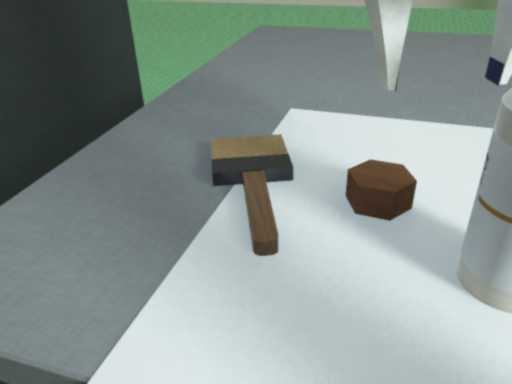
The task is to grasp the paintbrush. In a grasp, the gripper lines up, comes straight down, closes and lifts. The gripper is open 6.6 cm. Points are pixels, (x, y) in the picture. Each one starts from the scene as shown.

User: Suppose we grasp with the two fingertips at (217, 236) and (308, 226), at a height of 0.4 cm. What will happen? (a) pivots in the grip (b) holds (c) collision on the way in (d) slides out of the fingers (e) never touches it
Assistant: b

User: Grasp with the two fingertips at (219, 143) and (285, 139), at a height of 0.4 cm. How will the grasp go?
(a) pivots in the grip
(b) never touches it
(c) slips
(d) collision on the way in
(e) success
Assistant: d

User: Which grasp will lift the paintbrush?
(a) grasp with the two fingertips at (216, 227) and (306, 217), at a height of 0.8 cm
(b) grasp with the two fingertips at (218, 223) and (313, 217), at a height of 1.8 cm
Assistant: (a)

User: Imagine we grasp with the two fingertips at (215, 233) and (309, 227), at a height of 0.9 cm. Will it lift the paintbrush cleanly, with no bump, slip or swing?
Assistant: Yes.

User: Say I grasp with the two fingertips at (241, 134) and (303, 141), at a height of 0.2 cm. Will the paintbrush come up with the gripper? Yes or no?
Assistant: No

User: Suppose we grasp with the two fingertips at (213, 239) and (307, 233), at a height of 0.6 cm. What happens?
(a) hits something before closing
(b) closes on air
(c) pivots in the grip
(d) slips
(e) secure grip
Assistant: e
